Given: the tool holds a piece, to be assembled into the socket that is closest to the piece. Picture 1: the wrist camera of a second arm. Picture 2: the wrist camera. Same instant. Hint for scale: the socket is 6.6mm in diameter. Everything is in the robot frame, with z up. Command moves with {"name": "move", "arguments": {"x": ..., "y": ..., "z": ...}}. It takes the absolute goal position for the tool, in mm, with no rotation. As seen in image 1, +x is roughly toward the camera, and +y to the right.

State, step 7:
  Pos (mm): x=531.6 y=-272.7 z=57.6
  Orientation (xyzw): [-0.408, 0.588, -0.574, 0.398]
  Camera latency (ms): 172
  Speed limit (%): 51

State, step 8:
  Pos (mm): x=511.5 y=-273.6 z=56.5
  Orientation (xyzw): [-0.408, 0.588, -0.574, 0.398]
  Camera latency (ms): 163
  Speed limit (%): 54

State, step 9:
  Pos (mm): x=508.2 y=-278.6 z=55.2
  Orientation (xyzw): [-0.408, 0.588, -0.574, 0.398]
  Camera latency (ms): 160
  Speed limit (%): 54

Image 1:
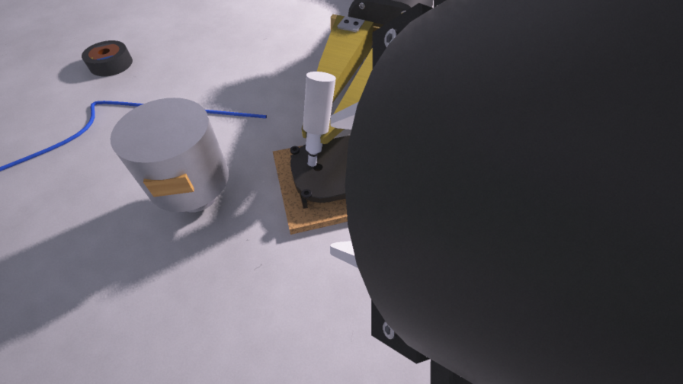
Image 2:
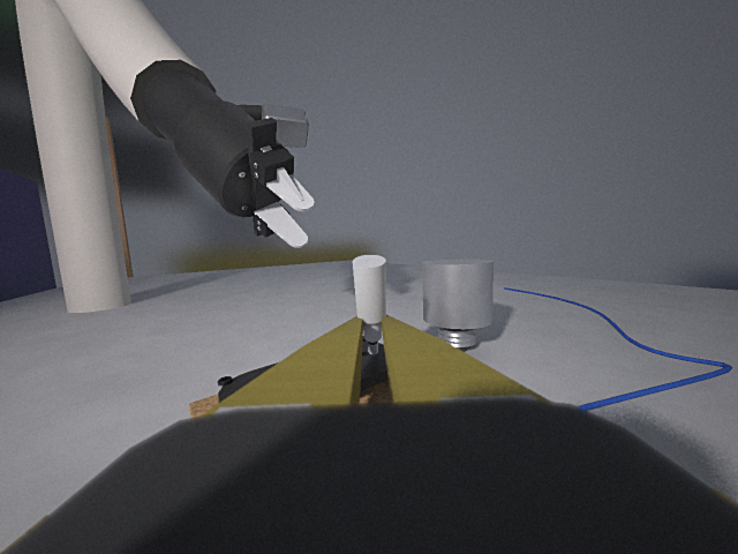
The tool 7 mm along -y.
{"name": "move", "arguments": {"x": 508.2, "y": -285.6, "z": 55.2}}
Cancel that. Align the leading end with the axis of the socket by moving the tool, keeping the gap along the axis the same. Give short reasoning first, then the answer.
Now at x=508.2 y=-278.6 z=55.2
Move by x=1.6 y=4.0 z=0.0
x: 508.2 + 1.6 = 509.8
y: -278.6 + 4.0 = -274.6
z: 55.2 + 0.0 = 55.2
Answer: {"name": "move", "arguments": {"x": 509.8, "y": -274.6, "z": 55.2}}
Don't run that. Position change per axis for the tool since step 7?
x=-23.4 y=-5.9 z=-2.4
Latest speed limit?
54%
